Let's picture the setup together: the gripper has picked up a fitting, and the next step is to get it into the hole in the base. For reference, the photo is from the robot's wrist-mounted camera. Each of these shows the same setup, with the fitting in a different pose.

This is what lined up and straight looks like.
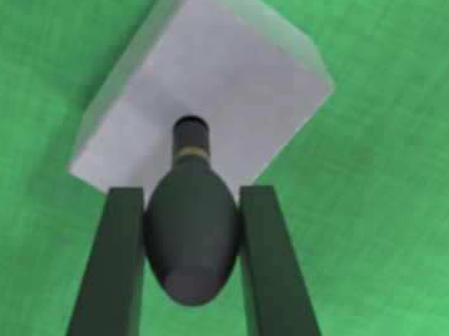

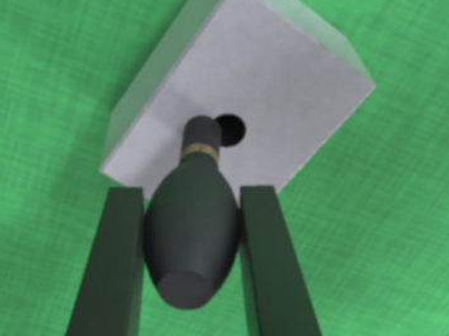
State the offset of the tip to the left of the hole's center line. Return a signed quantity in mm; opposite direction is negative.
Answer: +5.5
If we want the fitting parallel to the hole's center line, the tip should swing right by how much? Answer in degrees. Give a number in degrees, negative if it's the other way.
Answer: -4
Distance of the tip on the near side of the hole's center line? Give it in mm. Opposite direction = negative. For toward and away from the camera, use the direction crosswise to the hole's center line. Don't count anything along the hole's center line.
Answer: +0.7
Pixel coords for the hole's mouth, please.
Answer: (227, 130)

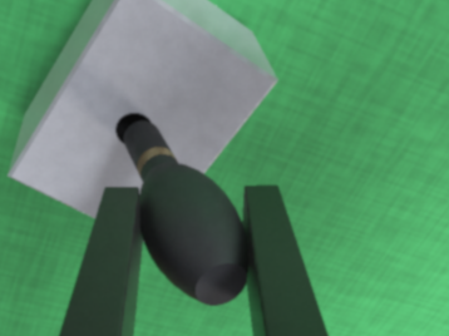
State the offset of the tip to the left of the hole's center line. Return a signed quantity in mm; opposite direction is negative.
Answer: -1.4
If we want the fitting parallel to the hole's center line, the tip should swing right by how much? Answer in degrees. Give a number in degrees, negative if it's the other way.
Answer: +13
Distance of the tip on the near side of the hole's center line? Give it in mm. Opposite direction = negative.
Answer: -0.6
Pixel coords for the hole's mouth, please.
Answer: (134, 130)

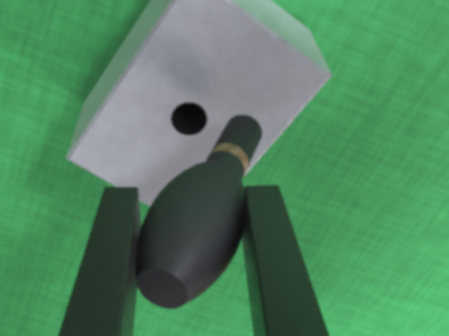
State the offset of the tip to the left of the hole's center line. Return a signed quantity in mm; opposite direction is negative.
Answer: -11.9
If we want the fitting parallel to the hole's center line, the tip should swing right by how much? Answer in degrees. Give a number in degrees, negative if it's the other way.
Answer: -19
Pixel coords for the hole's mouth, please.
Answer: (189, 119)

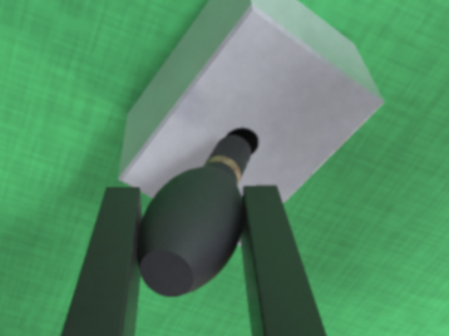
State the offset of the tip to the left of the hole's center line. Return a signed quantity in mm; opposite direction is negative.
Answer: +2.0
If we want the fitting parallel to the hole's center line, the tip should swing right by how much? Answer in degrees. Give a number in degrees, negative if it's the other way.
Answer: -14
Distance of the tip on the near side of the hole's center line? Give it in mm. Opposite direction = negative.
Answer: +1.9
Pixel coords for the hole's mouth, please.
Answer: (241, 143)

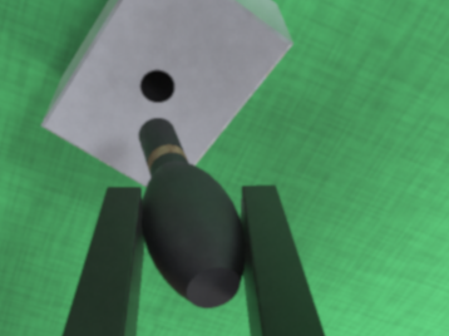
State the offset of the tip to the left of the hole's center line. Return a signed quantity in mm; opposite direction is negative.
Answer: -0.7
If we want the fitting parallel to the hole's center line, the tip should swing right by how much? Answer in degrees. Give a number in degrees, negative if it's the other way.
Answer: +13
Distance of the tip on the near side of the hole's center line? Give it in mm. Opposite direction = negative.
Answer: -3.7
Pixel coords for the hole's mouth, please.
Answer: (157, 86)

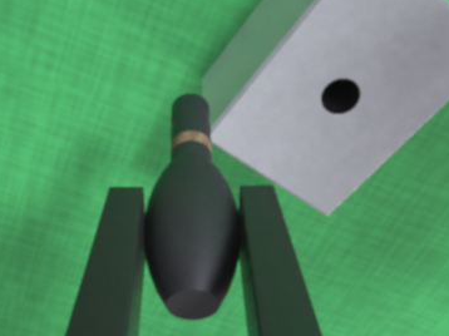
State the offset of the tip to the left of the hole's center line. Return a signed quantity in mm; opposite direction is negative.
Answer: +31.3
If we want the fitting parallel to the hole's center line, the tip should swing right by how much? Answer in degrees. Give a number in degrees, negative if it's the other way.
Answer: -2
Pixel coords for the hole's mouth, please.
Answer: (340, 96)

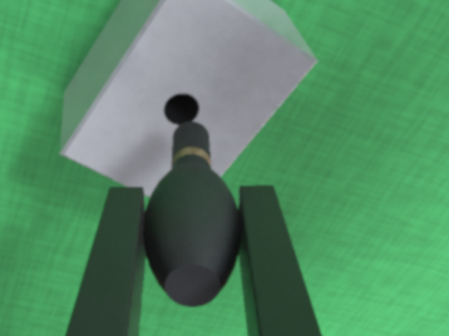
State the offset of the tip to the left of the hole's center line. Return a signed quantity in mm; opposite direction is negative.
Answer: -0.6
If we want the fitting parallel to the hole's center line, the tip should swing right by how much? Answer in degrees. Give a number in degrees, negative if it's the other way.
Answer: -6
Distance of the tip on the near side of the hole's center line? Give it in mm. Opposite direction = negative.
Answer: -1.3
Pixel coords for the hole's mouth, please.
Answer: (181, 109)
